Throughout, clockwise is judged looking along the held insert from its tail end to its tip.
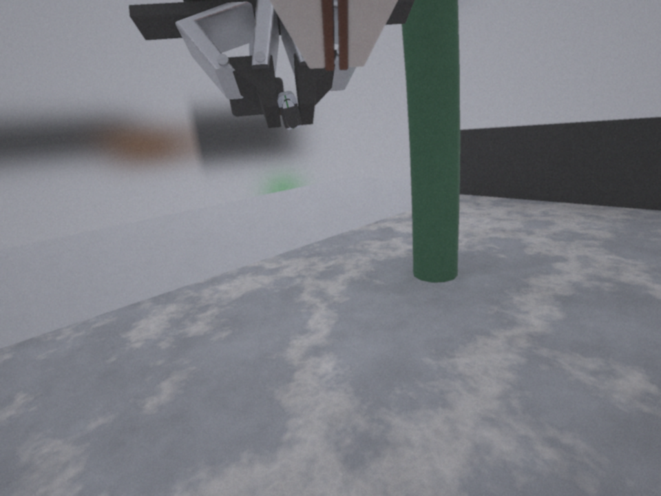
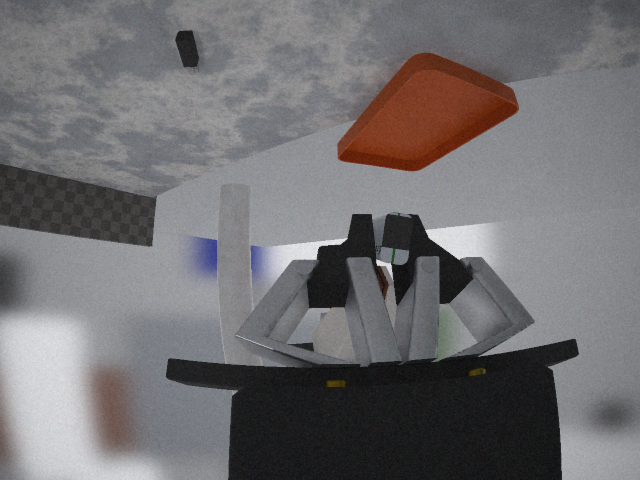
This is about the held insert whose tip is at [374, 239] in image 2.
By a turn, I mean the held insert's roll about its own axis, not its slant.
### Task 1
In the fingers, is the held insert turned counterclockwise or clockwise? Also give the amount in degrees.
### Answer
clockwise, 9 degrees

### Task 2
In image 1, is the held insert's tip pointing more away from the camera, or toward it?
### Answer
toward
